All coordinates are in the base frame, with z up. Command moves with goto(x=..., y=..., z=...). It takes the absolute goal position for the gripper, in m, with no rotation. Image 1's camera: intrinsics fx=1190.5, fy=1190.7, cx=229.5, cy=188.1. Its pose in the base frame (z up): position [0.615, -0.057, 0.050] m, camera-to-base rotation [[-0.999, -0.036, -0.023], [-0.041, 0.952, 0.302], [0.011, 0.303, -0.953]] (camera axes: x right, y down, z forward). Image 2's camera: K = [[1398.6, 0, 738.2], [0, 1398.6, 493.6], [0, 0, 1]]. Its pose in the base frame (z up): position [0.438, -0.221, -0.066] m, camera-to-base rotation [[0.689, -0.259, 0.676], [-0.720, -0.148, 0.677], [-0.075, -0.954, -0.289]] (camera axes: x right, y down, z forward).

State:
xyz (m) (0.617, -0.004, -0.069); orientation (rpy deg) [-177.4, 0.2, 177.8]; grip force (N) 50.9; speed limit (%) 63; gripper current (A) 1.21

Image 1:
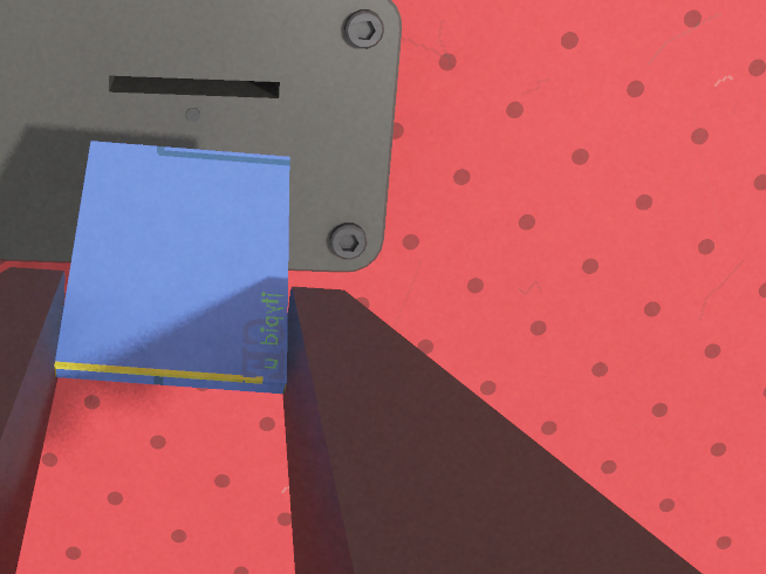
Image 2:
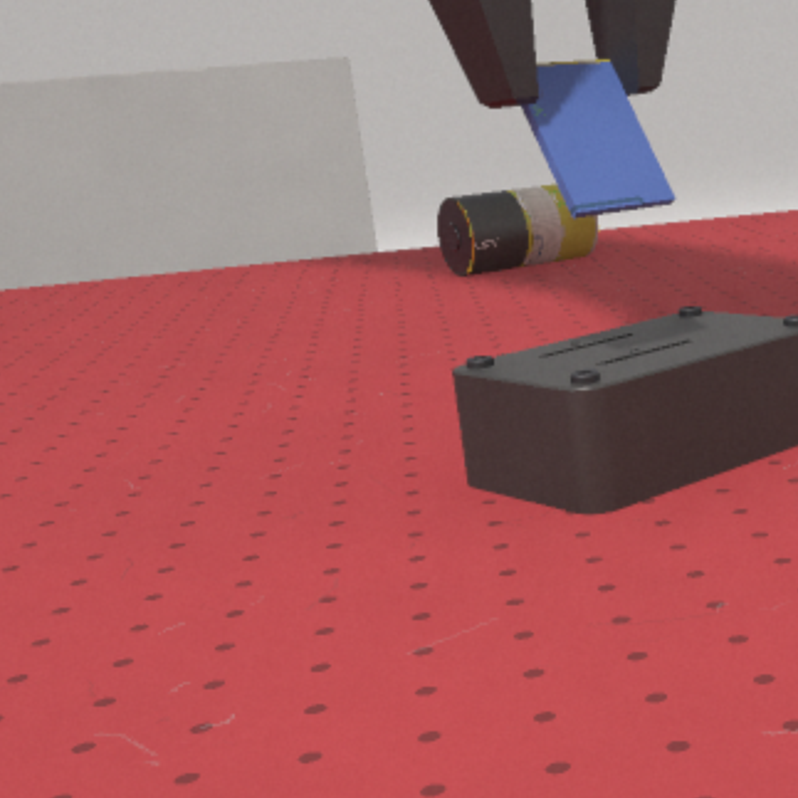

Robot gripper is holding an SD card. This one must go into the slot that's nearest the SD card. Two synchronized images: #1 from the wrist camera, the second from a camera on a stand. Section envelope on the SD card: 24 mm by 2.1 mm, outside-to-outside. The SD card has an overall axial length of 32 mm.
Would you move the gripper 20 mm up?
goto(x=0.617, y=-0.004, z=-0.049)
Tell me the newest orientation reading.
[-177.4, 0.2, 177.8]
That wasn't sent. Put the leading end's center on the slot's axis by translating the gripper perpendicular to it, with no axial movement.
goto(x=0.617, y=-0.006, z=-0.069)
